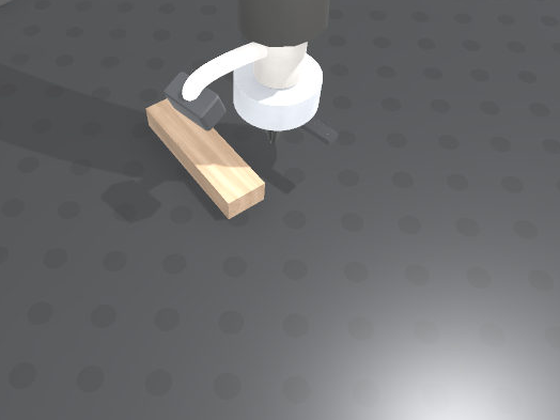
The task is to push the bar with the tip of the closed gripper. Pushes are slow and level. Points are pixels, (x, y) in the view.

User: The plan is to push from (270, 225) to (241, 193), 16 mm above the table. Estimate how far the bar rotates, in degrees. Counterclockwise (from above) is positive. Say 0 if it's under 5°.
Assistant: 0
